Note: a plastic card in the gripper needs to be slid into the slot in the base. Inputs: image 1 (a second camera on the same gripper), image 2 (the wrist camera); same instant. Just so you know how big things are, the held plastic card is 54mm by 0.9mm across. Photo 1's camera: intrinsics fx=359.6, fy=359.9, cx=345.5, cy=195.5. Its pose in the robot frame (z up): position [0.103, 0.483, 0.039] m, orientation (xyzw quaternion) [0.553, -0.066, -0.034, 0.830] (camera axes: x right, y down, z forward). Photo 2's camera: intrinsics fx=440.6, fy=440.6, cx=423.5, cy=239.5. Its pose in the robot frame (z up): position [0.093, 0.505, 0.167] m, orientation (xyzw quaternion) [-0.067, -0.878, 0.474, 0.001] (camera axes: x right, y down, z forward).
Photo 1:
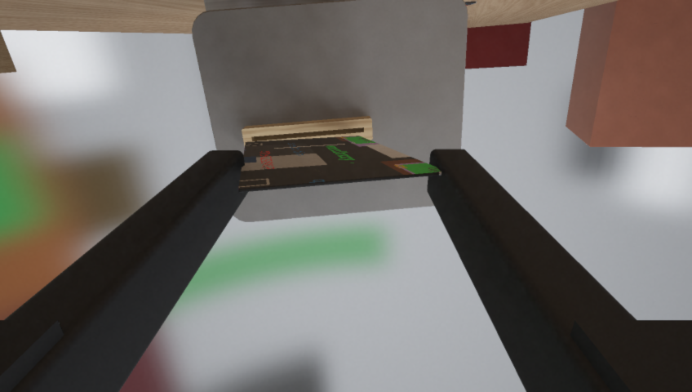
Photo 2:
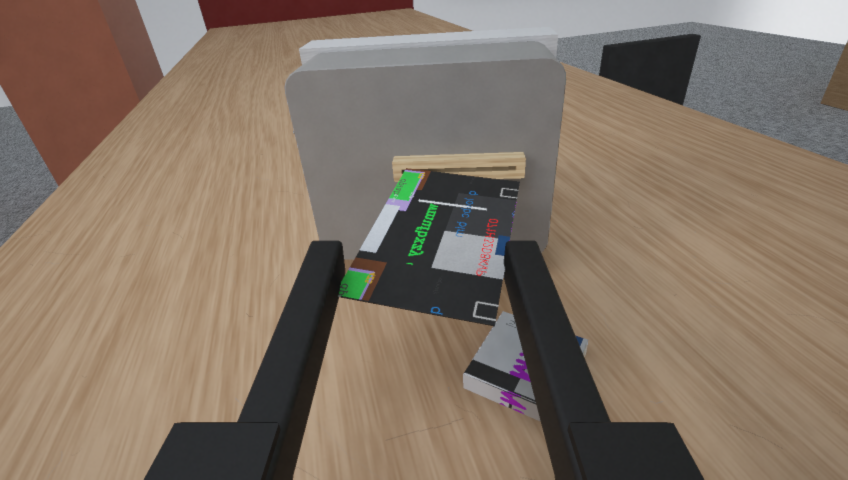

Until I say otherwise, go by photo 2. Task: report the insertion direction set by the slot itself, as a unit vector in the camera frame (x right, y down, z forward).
[0.06, -0.55, 0.83]
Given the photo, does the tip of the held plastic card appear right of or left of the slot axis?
right
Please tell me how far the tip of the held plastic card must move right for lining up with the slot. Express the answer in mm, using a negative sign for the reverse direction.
-1.5
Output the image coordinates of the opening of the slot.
(458, 170)
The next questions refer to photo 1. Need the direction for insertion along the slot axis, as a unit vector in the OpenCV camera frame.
[-0.05, -0.38, 0.93]
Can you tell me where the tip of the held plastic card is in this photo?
(304, 139)
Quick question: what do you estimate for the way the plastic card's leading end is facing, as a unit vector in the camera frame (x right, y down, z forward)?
[-0.24, -0.27, 0.93]
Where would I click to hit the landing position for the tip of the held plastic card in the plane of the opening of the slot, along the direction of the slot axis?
(305, 136)
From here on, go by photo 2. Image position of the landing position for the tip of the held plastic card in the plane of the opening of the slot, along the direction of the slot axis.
(461, 168)
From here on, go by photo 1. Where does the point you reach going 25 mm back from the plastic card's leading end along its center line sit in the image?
(312, 147)
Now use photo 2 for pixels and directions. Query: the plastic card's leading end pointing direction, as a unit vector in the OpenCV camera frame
[0.25, -0.62, 0.75]
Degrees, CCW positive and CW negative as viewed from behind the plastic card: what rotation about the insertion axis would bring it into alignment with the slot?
4°
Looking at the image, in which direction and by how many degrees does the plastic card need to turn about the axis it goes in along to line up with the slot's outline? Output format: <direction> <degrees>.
counterclockwise 4
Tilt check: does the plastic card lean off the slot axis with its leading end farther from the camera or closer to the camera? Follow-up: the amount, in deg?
5 degrees closer
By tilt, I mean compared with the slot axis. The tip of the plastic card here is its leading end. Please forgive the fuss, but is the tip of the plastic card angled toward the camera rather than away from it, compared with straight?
Yes
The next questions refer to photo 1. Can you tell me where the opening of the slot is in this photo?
(308, 134)
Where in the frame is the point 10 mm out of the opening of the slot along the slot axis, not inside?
(307, 139)
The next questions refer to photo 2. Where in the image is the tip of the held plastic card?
(461, 175)
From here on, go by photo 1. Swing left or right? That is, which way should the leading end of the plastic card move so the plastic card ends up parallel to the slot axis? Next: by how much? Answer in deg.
11 degrees right
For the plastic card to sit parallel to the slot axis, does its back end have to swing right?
no
